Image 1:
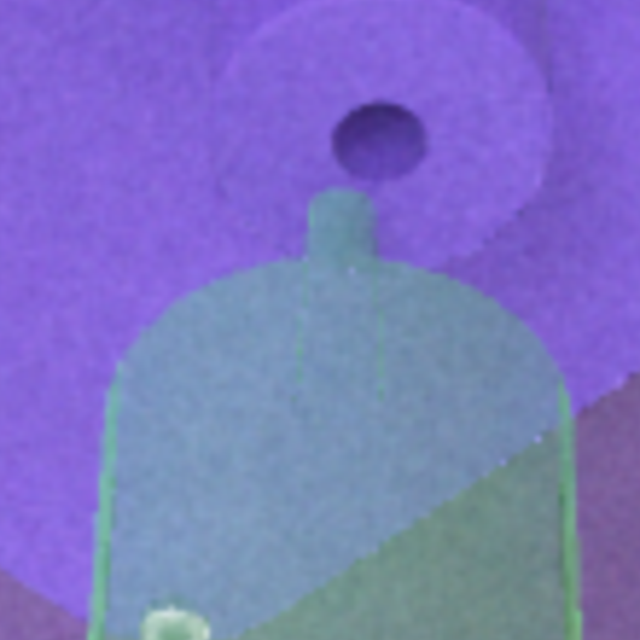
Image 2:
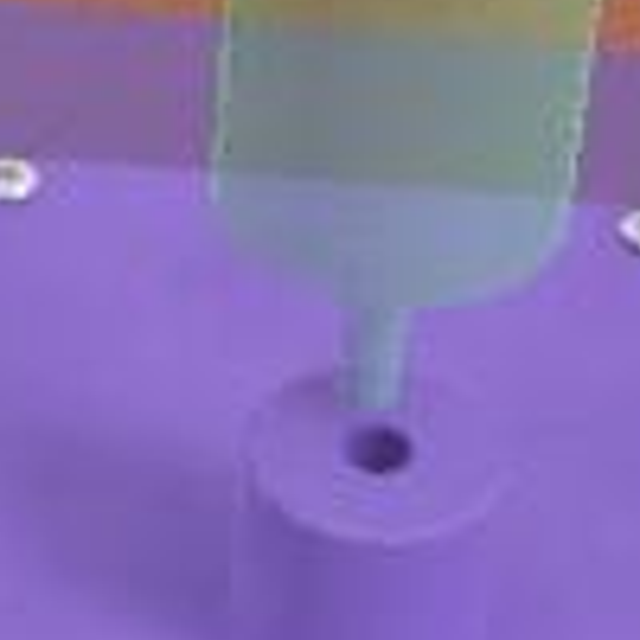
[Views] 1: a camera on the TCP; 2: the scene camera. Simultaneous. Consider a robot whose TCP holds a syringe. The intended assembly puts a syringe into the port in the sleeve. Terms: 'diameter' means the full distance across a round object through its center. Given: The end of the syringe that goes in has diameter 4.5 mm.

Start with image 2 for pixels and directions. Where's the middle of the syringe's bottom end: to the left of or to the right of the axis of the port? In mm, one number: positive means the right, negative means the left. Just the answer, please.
-0.9
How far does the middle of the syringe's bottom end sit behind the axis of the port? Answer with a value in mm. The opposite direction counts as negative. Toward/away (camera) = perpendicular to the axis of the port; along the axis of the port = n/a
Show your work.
Image 2: leading end at (369, 392), port at (376, 448)
Image 1: leading end at (342, 214), port at (379, 142)
Let g be the gap along the axis, d the offset away from image 2's camera, and s the offset to the right in image 2
s ≈ -0.9 mm
In image 2 it looks 3.8 mm out along the axis: 0.76 g + 0.64 d = 3.8
In image 1 it looks -2.1 mm across the axis (right is positive): -0.76 d - 0.64 s = -2.1
Solving: g = 2.0 mm, d = 3.5 mm
Answer: 3.5
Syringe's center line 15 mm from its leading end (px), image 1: (338, 417)
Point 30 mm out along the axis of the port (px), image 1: (385, 561)
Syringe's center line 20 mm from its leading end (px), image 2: (394, 156)
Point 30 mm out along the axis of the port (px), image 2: (417, 92)
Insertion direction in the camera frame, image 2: [-0.04, 0.75, 0.66]
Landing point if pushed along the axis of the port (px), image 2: (366, 415)
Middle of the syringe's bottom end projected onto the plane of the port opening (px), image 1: (341, 188)
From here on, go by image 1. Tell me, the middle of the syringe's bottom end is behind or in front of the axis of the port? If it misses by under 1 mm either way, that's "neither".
Behind
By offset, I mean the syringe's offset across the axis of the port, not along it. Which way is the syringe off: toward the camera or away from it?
Away from the camera, 3.0 mm.
